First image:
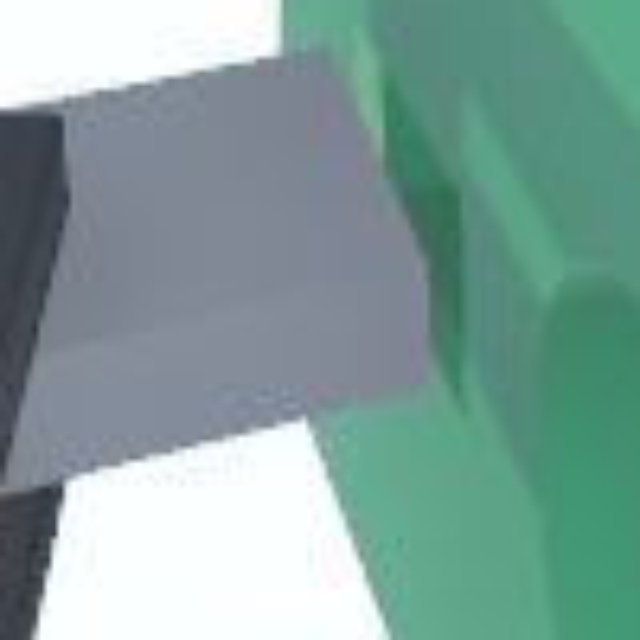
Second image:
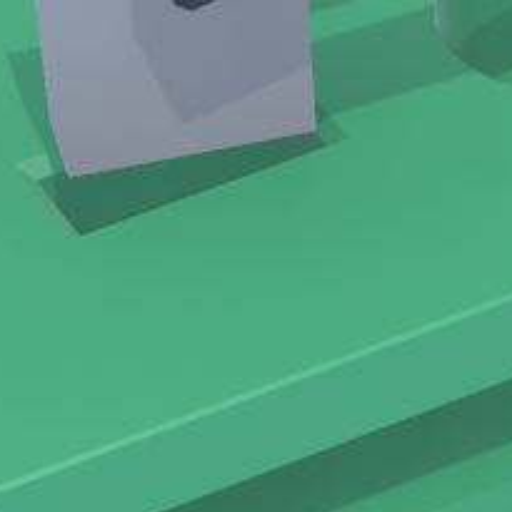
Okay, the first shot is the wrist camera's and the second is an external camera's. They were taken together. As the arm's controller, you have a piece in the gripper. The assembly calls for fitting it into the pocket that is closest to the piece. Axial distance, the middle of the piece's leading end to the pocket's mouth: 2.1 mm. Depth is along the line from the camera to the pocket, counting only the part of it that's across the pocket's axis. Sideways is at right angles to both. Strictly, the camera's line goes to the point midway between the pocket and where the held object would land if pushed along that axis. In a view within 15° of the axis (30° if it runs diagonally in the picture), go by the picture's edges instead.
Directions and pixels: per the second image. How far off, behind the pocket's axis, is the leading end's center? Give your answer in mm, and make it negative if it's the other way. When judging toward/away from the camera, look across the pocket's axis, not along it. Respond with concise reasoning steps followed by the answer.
The second image: leading end at (182, 125), pocket at (180, 151)
The first image: leading end at (375, 206), pocket at (405, 203)
Let g be the gap along the axis, d the offset away from the second image's camera, and s the offset to the right in the second image
s ≈ 0.5 mm
In the second image it looks 2.1 mm out along the axis: 0.83 g + 0.56 d = 2.1
In the first image it looks 1.8 mm out along the axis: 0.98 g - 0.16 d - 0.15 s = 1.8
Solving: g = 2.0 mm, d = 0.7 mm
Final answer: 0.7
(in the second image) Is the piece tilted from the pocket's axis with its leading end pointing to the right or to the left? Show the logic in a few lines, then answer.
Leading end at (182, 125)
10 mm back along its center line: (172, 25)
If it were straight, that would be at (166, 24)
The difference has a component of 5.8 px to the right
At about 12.2 px/mm, that's 5.8 / 12.2 = 0.5 mm
Its tail end leans asin(0.5 / 10) = 3° that way, so its leading end points to the left
Final answer: Left
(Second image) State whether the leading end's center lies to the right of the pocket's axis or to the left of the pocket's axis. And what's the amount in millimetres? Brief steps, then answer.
Leading end at (182, 125), pocket at (180, 151)
Gap along the axis ≈ 2.1 mm
Pushed straight in, it lands at (185, 146)
Its miss has a component of 5.8 px to the right
Scale that way ≈ 11.9 px/mm
Offset = 5.8 / 11.9 = 0.5 mm
Final answer: 0.5 mm right
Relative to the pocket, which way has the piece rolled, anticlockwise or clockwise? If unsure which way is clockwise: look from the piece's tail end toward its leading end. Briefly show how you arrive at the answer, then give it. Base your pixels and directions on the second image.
Across its leading end, its midline runs from (59, 149) to (304, 102)
Matched to the pocket, that would run from (66, 163) to (295, 89)
So it's rolled about 12° clockwise
Final answer: Clockwise
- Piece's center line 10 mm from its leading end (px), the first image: (210, 242)
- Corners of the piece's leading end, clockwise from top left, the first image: (328, 44), (427, 264), (427, 388), (330, 156)
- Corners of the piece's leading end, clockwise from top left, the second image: (49, 121), (293, 75), (316, 130), (68, 177)
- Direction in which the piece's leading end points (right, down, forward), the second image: [0.08, 0.72, 0.69]
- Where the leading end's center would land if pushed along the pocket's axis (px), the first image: (408, 200)
